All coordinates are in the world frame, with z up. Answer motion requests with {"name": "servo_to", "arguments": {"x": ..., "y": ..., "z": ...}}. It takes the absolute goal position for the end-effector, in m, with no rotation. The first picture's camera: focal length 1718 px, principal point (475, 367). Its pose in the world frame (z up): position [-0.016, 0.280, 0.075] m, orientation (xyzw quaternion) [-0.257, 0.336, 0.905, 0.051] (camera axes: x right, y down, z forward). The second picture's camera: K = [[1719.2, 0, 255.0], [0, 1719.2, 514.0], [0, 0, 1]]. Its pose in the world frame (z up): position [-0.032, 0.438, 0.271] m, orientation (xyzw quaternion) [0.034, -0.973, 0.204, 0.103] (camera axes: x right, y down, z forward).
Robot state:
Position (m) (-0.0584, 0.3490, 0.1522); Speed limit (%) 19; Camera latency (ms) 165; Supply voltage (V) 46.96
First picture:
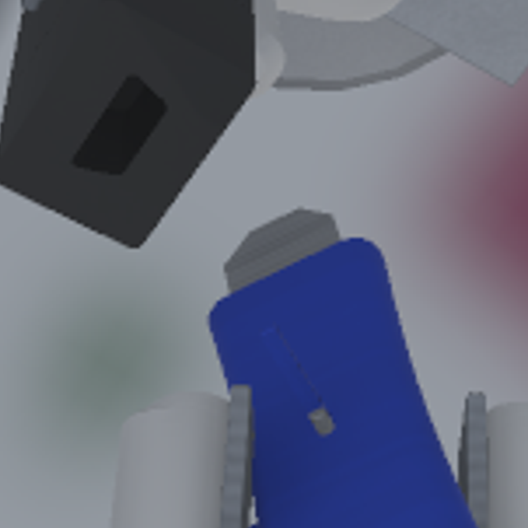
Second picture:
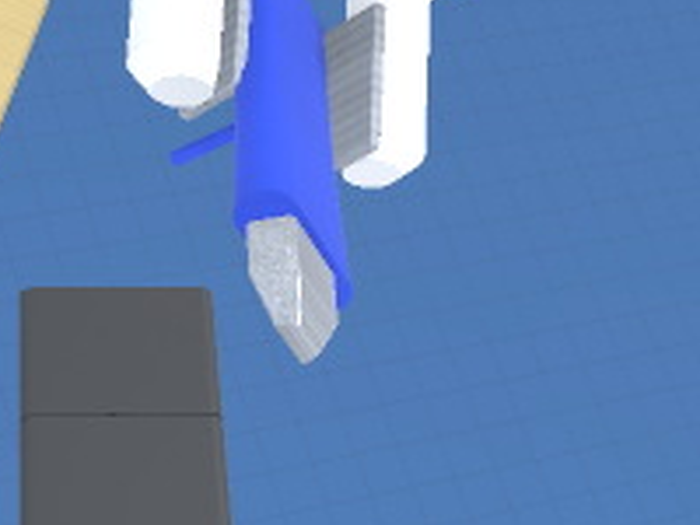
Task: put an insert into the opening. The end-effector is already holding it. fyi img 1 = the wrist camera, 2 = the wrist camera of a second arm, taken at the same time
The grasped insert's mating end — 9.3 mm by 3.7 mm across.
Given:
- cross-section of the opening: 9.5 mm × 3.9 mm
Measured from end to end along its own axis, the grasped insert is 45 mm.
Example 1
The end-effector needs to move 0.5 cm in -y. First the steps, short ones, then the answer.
Now at (-0.0584, 0.3490, 0.1522)
Move by (0.0000, -0.0050, 0.0000)
x: -0.0584 + 0.0000 = -0.0584
y: 0.3490 - 0.0050 = 0.3440
z: 0.1522 + 0.0000 = 0.1522
Answer: {"name": "servo_to", "arguments": {"x": -0.0584, "y": 0.3440, "z": 0.1522}}
